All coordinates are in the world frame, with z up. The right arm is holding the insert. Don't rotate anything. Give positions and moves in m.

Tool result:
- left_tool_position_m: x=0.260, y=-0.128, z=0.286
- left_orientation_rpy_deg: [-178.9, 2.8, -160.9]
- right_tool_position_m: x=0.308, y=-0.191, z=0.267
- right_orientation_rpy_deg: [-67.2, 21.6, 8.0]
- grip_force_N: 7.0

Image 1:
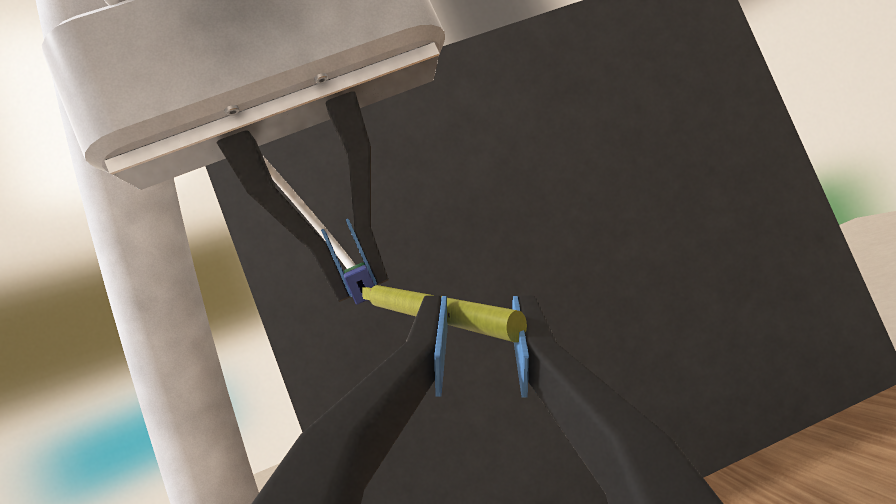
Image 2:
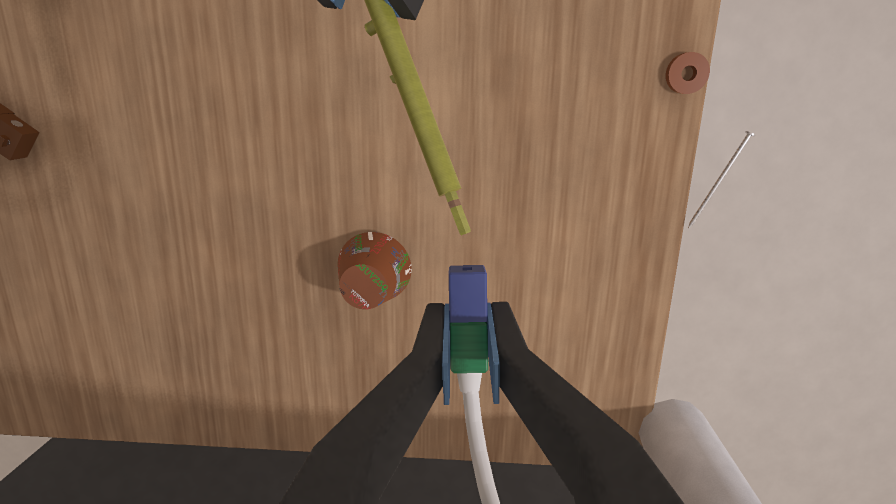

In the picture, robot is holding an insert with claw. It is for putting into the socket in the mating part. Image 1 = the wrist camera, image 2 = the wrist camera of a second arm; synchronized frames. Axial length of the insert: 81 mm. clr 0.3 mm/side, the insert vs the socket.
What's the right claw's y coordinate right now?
-0.191
